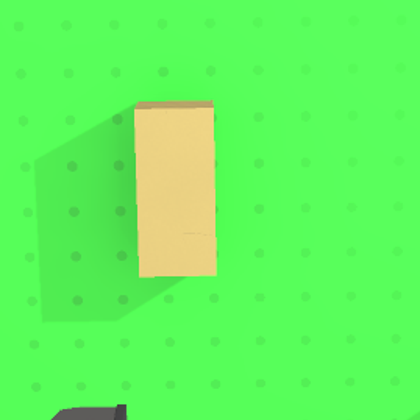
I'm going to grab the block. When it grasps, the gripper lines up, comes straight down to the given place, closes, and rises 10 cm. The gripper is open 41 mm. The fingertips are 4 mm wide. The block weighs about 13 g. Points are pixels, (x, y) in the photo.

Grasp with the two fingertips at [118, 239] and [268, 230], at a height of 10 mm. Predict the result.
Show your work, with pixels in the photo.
Way in: clear.
The fingers overlap it by 5 mm from their tips.
Width at the pads: 20 mm
Once gripped, the pads press on it head-on.
Weight: about 13 g
Center of mass: [176, 187], 13 mm horizontally from the middle of where it's gripped
The pads can hold that.
Answer: It's held firmly, and lifts cleanly.
